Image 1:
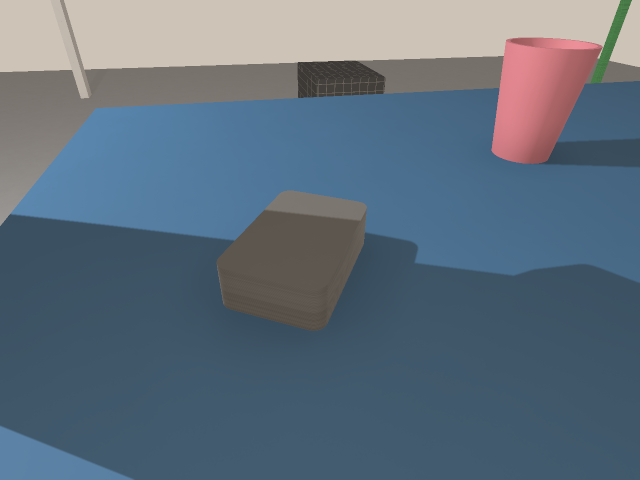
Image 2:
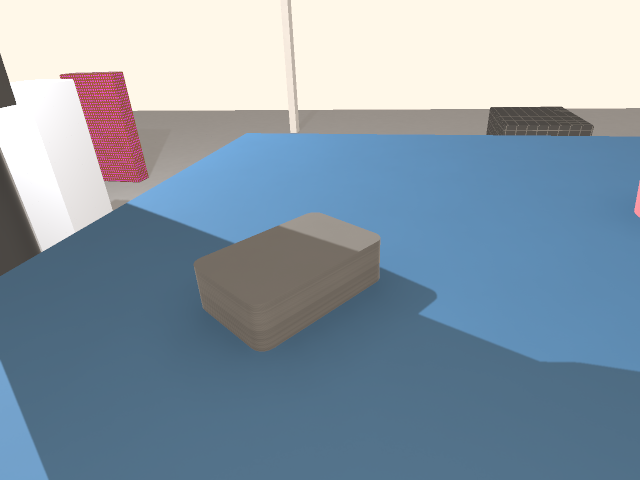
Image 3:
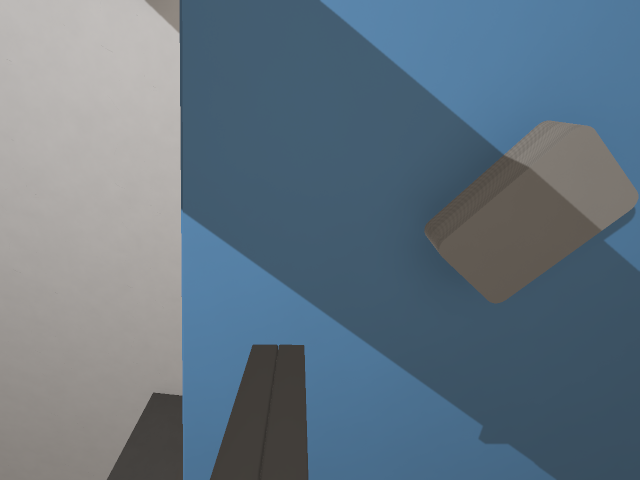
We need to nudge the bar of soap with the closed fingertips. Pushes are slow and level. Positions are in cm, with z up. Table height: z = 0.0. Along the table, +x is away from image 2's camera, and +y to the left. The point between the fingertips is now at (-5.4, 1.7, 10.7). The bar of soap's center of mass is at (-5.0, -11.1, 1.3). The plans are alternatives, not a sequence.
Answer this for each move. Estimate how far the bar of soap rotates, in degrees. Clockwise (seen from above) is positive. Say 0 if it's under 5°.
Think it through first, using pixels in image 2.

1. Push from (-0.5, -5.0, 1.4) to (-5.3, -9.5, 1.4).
Center of mass: (292, 270)
Path: (203, 237) to (263, 272)
Looking along the push, its line passes 1.3 cm right of the center of mass.
Pushing on the right turns it counterclockwise.
Answer: -22

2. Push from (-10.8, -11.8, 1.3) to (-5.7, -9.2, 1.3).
Center of mass: (292, 270)
Path: (301, 342) to (256, 279)
Looking along the push, its line passes 2.0 cm left of the center of mass.
Pushing on the left turns it clockwise.
Answer: 39

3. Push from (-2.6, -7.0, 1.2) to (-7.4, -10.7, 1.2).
Center of mass: (292, 270)
Path: (228, 253) to (281, 297)
Looking along the push, its line passes 1.8 cm right of the center of mass.
Pushing on the right turns it counterclockwise.
Answer: -46
